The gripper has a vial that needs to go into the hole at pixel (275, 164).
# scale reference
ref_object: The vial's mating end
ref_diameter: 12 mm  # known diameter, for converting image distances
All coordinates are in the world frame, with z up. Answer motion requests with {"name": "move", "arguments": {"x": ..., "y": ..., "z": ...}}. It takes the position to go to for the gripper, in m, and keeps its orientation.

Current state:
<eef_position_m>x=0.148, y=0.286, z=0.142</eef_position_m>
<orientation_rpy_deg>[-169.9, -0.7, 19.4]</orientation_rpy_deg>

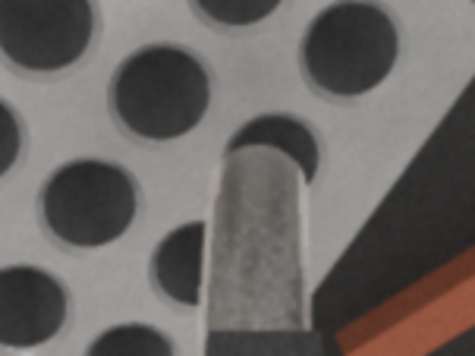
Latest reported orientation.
[-169.9, -0.7, 19.4]

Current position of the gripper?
x=0.148, y=0.286, z=0.142

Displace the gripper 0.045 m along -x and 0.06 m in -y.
{"name": "move", "arguments": {"x": 0.103, "y": 0.226, "z": 0.142}}
